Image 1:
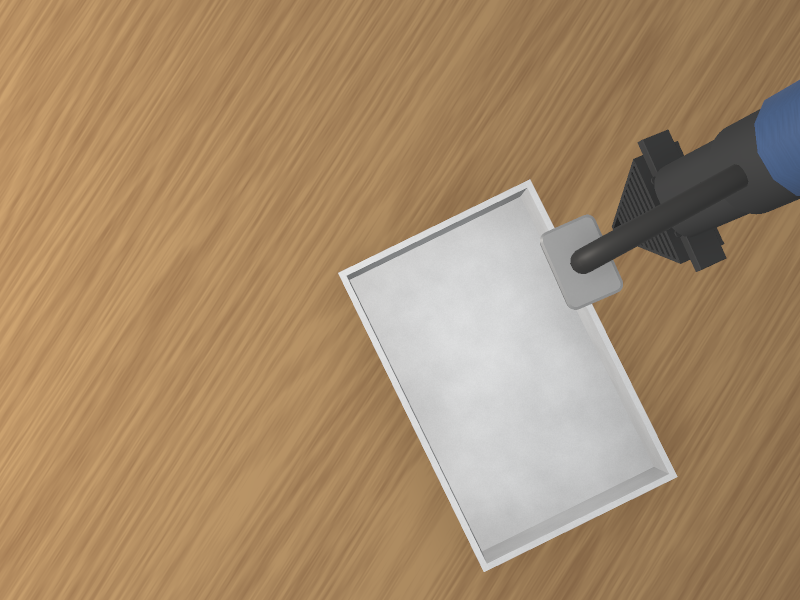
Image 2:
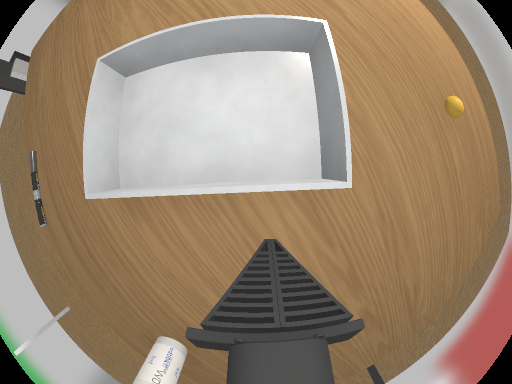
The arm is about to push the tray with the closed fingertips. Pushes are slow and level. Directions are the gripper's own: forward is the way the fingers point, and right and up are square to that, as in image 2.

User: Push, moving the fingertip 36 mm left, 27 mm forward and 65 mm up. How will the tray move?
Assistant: It slides along with almost no turn.
